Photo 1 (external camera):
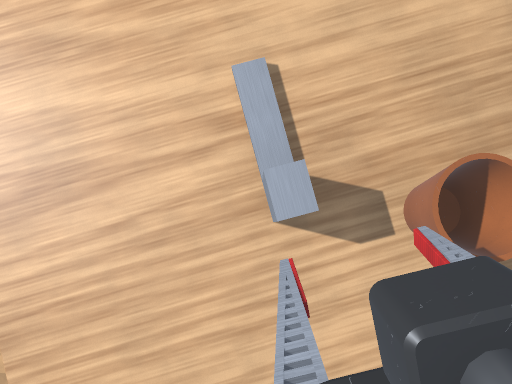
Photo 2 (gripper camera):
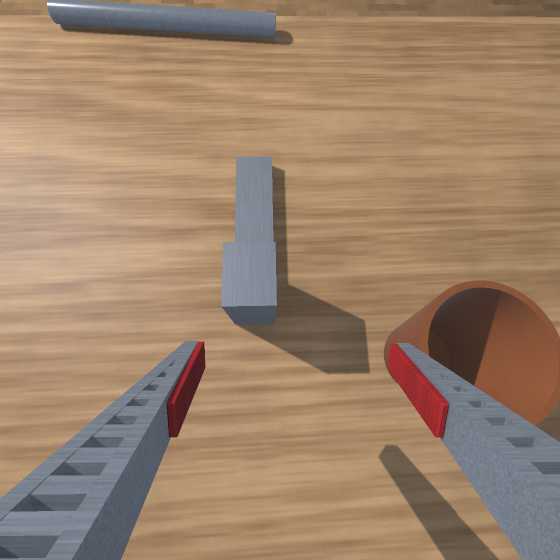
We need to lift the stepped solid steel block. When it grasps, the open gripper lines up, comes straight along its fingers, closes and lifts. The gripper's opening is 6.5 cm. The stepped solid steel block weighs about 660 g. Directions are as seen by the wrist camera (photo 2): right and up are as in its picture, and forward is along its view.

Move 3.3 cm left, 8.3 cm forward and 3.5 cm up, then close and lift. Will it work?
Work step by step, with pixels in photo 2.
Open fingertips: (183, 265) and (289, 267)
Their height above the table: 2.9 cm
Way in: clear.
The fingers overlap it by 4.3 cm from their tips.
Width at the pads: 2.8 cm
Once gripped, the pads press on it head-on.
Weight: about 660 g
Center of mass: (253, 261)
The pads can hold that.
Answer: Yes
